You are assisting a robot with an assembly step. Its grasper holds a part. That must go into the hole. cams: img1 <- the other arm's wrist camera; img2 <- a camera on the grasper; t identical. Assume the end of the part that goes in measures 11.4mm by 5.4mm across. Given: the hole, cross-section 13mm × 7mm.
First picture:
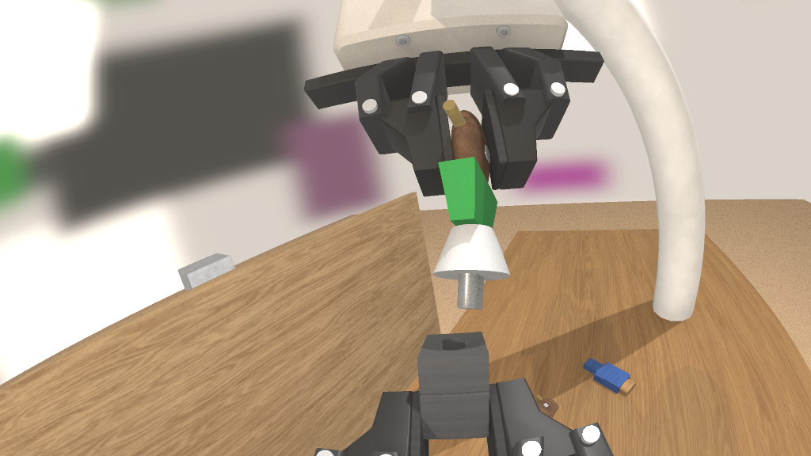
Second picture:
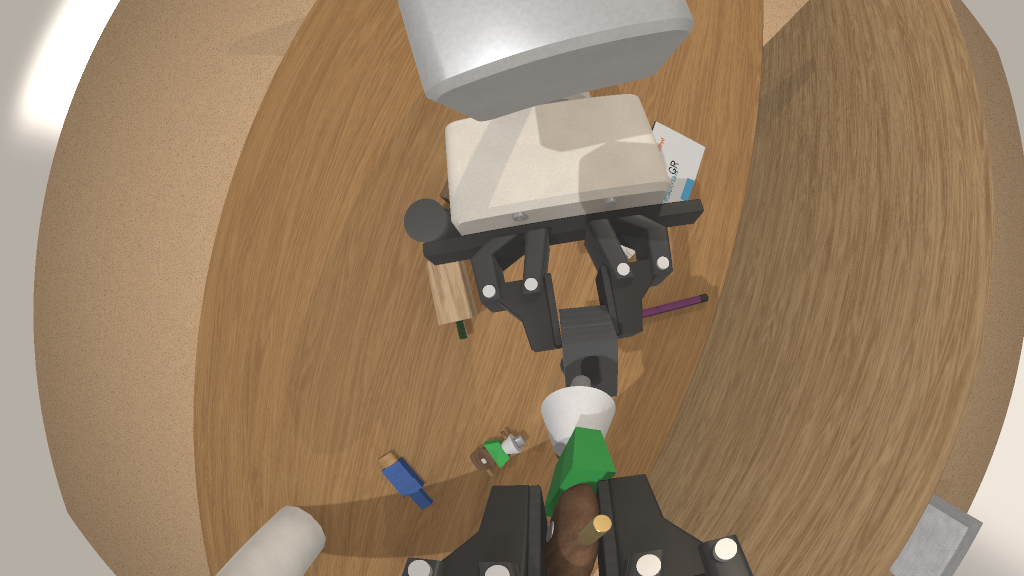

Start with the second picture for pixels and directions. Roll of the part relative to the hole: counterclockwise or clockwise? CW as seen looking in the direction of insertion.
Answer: clockwise
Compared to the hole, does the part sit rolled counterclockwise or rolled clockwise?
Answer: clockwise
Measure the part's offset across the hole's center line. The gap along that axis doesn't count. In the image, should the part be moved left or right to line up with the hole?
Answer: Right
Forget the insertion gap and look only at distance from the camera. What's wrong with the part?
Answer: Too close to the camera.
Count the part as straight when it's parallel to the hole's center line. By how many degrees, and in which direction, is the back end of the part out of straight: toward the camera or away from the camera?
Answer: 10°, away from the camera
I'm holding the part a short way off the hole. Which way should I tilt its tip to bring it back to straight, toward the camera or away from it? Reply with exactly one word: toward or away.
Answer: away
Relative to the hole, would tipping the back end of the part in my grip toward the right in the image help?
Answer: Yes
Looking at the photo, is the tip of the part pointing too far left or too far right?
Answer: It's pointing too far right.
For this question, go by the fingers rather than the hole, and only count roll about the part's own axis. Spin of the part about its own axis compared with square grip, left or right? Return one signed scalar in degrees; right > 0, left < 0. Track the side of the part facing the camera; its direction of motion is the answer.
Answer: 16
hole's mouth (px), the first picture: (453, 343)
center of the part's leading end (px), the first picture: (470, 308)
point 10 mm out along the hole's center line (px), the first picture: (452, 309)
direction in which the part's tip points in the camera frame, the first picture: [-0.07, 0.96, -0.28]
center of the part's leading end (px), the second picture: (578, 387)
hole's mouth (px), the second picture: (591, 372)
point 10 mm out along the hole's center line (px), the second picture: (595, 391)
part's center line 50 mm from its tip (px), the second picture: (570, 551)
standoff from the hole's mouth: 10.1 mm
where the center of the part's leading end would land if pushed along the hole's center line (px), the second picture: (576, 367)
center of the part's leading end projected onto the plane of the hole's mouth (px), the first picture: (471, 344)
